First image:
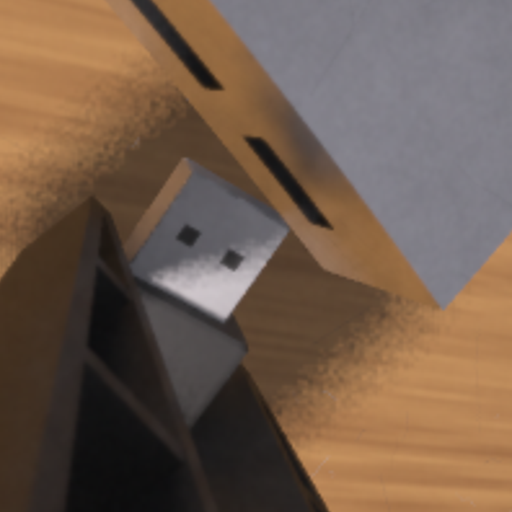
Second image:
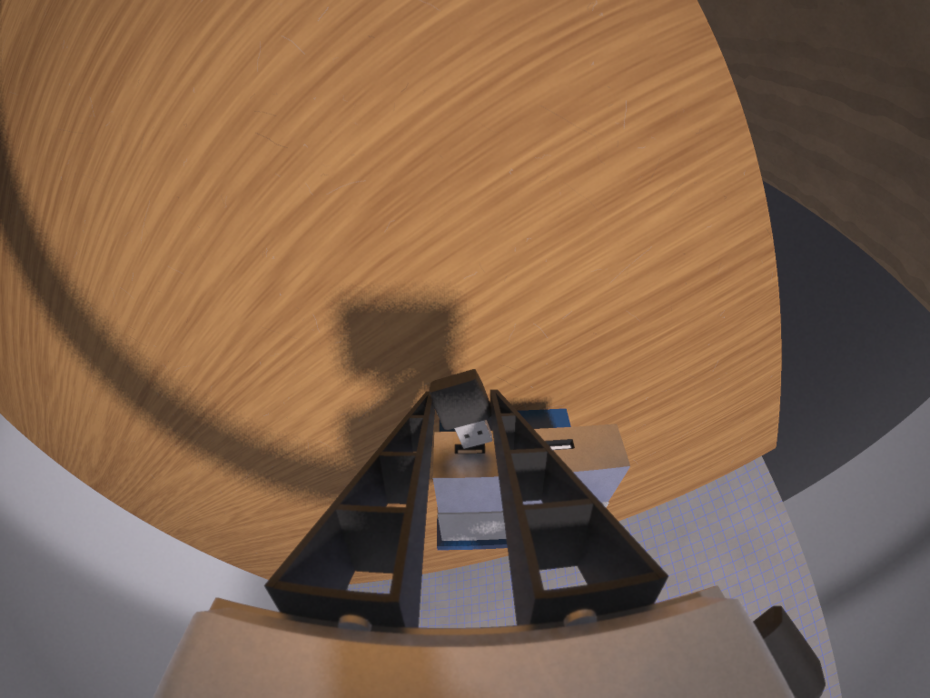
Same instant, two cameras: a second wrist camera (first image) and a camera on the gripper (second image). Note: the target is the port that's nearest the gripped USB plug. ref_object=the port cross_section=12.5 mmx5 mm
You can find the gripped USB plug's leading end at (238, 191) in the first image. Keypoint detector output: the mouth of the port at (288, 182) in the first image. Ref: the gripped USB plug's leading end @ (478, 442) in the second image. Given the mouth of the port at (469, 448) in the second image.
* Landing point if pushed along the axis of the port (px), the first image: (270, 159)
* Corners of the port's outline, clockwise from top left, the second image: (454, 443), (485, 443), (485, 453), (454, 454)
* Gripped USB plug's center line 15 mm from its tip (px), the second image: (465, 412)
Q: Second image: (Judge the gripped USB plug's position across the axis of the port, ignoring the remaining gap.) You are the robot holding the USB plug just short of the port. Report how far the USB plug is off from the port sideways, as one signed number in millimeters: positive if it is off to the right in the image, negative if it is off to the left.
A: +3 mm
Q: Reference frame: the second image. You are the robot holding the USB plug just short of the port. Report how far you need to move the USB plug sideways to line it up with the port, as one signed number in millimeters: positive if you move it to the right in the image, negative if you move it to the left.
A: -3 mm
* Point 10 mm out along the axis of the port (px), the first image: (220, 253)
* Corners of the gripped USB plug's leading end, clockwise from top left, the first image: (183, 154), (279, 211), (292, 229), (193, 170)
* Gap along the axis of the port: 5 mm
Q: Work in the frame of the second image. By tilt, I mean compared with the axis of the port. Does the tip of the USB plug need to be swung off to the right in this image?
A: No.
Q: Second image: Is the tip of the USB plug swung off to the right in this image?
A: Yes.
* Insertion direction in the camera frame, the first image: [0.71, -0.70, 0.08]
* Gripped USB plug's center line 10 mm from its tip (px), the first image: (181, 273)
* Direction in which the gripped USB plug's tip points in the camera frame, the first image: [0.52, -0.79, -0.32]
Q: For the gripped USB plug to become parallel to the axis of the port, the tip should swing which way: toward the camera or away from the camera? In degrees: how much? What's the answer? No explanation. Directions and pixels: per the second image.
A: 18 degrees away
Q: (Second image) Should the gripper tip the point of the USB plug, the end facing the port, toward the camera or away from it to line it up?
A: Away from it
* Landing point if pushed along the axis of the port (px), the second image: (477, 448)
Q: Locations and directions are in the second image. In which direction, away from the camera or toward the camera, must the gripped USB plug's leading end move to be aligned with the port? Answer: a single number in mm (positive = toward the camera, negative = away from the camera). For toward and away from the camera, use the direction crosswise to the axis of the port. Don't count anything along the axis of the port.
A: 0
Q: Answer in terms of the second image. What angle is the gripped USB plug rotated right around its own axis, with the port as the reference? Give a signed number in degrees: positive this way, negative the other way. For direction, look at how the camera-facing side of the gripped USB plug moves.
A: 0
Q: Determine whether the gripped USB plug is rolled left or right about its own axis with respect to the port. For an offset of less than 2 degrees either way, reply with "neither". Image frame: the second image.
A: neither
